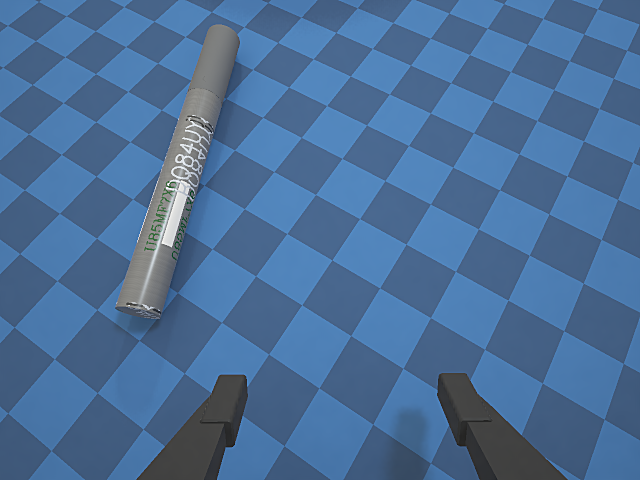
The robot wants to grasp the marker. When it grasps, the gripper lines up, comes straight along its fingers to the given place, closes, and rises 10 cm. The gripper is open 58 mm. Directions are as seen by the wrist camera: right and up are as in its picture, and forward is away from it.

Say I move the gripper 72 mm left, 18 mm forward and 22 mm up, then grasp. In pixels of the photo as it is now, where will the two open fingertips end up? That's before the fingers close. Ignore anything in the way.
[49, 304] and [215, 303]

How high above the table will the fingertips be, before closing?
17 mm

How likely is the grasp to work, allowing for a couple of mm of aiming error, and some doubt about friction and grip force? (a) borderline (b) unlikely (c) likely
b

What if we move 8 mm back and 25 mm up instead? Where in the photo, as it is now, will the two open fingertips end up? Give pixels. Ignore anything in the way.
[242, 307] and [445, 305]
